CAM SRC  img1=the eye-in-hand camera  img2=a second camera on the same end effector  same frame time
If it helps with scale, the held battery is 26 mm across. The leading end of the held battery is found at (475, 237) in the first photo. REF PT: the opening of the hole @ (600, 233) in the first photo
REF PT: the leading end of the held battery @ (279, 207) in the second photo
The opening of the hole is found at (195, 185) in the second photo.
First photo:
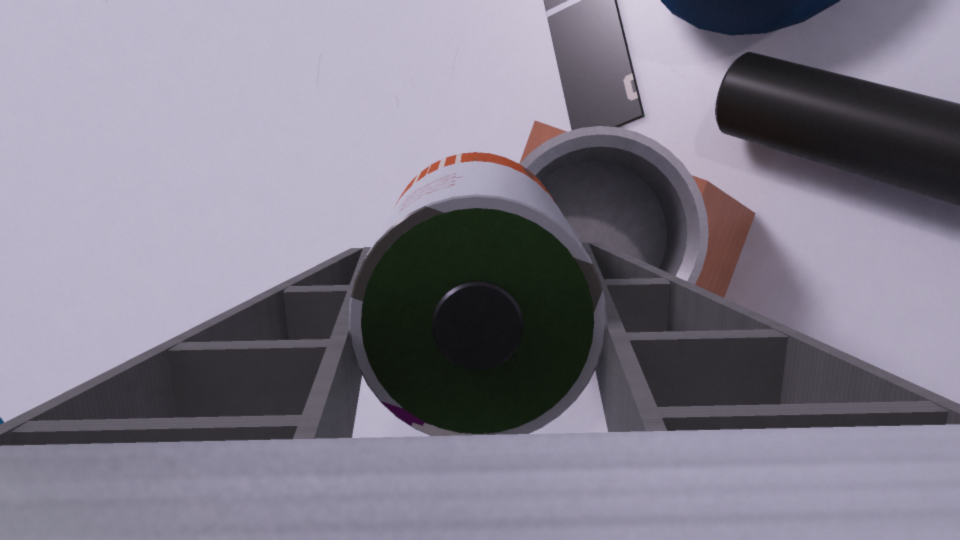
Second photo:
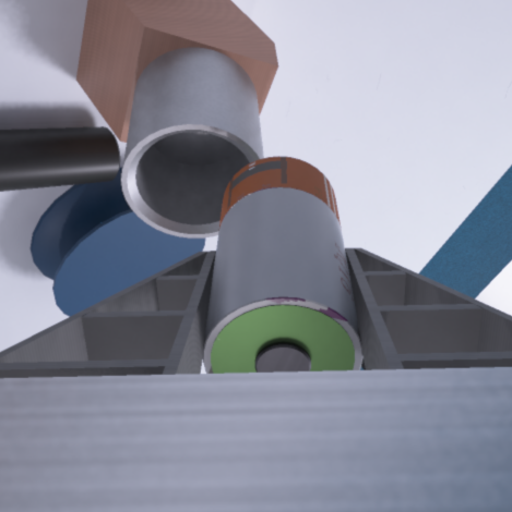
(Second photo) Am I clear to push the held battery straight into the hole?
No. Tilt the held battery's tail end 4° right and 11° to the far side, pivoting on its leading end. Shift the held battery 19.4 mm left and 0.9 mm to the far side. Then push it straight in.
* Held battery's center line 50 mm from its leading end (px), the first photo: (477, 323)
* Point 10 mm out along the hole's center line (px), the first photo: (604, 231)
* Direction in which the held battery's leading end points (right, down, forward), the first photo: [-0.01, -0.20, 0.98]
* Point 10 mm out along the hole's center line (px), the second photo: (194, 213)
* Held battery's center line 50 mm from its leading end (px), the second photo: (282, 361)
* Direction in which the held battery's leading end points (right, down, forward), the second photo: [-0.01, -0.57, 0.82]
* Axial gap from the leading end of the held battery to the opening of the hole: 10.4 mm
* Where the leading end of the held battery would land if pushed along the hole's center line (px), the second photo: (275, 179)
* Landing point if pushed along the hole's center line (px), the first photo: (480, 238)
